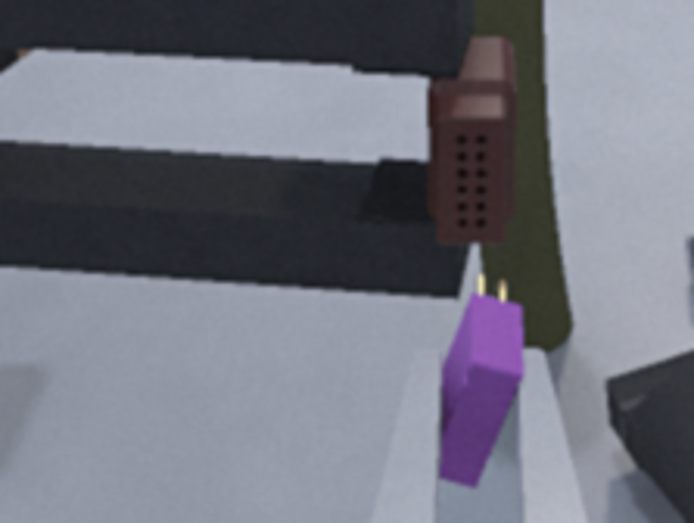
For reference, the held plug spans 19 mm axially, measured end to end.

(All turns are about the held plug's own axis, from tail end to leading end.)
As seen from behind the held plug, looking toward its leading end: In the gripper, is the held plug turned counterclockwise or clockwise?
Clockwise
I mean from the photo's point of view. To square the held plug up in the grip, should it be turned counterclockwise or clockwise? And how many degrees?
18.9° counterclockwise
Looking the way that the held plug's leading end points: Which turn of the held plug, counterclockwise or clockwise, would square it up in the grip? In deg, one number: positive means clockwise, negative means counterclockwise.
-18.9
